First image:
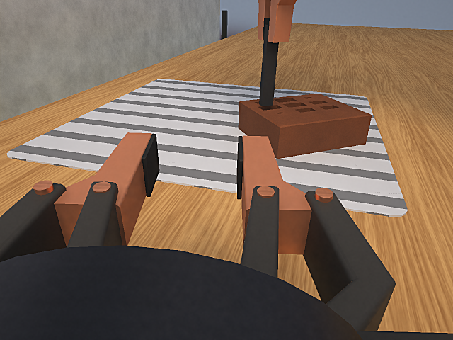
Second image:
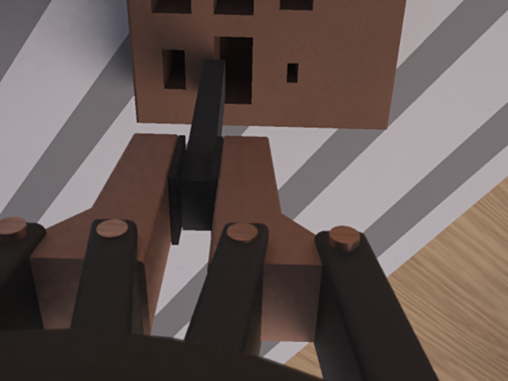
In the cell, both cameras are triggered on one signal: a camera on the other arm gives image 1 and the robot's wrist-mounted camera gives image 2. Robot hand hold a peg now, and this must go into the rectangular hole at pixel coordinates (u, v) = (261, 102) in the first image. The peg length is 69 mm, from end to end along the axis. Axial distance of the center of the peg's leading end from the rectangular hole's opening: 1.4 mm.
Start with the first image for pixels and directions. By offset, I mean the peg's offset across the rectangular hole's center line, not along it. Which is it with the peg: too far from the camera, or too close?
Too close to the camera, 11 mm.
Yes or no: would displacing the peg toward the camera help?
No
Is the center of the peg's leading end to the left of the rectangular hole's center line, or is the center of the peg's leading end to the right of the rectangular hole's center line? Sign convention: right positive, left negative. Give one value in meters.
+0.004
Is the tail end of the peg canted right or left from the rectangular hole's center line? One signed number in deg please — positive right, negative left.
+1
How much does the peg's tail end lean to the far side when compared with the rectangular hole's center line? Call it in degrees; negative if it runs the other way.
-1
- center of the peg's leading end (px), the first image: (266, 104)
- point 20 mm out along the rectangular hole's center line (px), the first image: (263, 81)
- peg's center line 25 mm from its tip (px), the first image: (268, 77)
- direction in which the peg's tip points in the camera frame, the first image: [-0.03, 0.89, 0.46]
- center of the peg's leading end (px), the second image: (214, 78)
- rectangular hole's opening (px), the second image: (174, 69)
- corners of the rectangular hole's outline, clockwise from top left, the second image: (161, 49), (184, 49), (186, 89), (163, 89)
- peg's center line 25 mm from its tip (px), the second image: (209, 114)
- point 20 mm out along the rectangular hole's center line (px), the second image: (164, 96)
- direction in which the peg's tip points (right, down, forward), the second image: [0.00, -0.52, 0.86]
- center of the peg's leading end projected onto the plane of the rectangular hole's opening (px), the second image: (215, 77)
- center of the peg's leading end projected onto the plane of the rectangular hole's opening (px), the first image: (265, 106)
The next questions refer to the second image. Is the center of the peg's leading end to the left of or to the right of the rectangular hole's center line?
right
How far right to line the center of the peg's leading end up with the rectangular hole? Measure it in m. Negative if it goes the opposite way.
-0.012
